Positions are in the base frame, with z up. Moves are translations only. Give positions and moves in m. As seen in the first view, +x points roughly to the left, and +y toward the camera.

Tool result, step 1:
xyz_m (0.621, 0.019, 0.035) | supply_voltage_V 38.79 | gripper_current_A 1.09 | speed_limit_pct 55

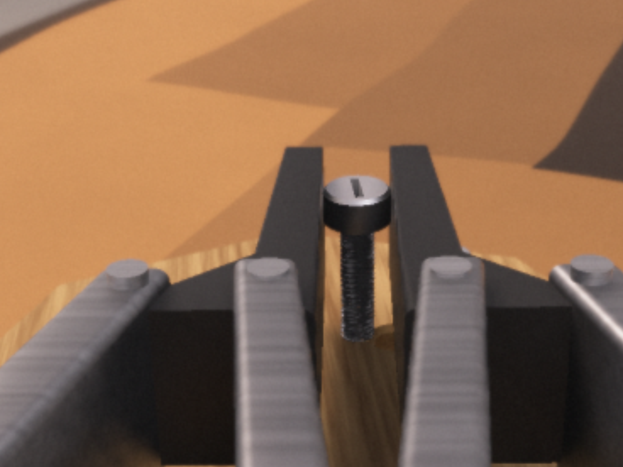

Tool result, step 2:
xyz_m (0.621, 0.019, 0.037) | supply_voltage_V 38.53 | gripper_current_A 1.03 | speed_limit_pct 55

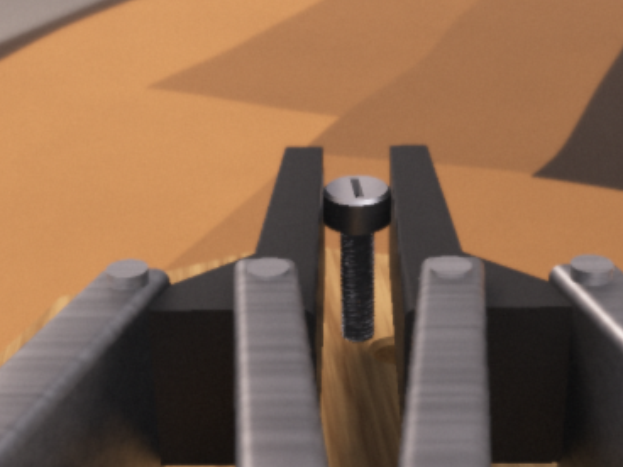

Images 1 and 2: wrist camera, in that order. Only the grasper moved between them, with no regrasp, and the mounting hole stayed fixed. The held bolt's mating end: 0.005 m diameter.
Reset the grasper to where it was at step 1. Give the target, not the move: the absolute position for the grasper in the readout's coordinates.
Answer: (0.621, 0.019, 0.035)
